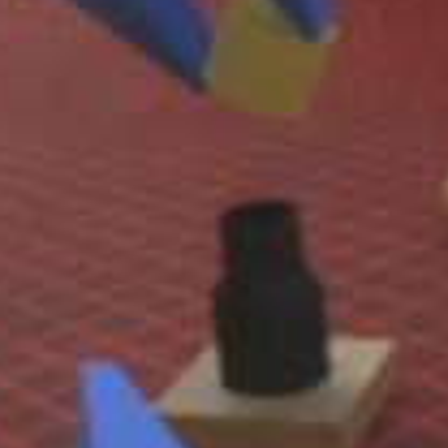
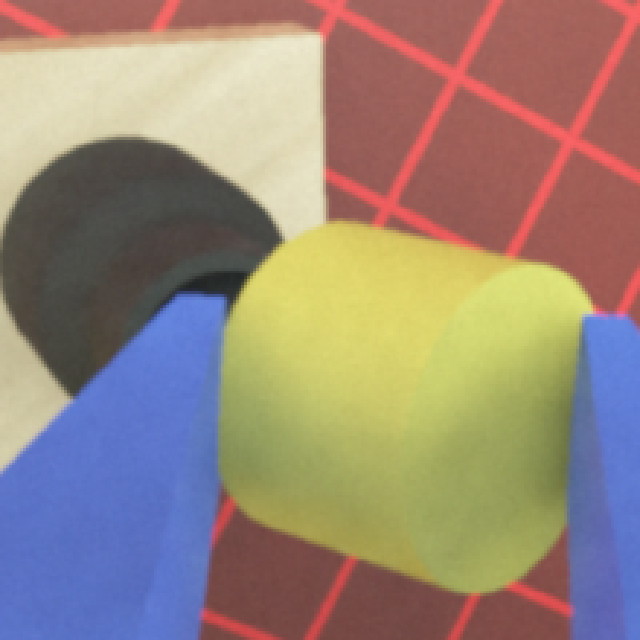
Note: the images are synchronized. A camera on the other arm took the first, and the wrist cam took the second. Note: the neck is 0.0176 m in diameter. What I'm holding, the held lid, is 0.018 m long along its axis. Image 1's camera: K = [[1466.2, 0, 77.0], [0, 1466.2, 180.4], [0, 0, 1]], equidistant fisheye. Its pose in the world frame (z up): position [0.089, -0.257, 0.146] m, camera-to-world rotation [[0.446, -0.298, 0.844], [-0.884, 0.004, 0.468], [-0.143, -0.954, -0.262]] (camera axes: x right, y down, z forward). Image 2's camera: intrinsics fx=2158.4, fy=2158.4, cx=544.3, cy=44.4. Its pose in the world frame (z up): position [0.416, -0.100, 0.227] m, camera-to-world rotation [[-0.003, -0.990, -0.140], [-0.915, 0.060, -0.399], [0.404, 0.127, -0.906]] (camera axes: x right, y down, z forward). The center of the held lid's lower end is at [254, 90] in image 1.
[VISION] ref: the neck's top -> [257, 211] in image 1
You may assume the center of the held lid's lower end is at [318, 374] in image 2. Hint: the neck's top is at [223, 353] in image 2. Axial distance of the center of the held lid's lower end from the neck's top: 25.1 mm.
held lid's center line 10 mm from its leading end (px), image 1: [270, 49]
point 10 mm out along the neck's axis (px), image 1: [252, 166]
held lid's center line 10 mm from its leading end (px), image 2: [421, 403]
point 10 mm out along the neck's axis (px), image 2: [256, 385]
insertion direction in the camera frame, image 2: [-0.40, -0.13, 0.91]
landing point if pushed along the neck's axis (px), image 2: [226, 295]
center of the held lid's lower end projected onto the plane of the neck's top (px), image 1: [267, 204]

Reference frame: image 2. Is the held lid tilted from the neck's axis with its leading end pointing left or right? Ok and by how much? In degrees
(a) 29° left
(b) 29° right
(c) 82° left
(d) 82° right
a

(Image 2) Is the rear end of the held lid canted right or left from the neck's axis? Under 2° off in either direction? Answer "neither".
right

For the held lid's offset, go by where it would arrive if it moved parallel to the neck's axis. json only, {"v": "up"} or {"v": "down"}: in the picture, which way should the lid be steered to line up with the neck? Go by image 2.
{"v": "down"}

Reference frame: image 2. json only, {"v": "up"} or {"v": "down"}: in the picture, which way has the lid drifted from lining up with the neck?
{"v": "up"}
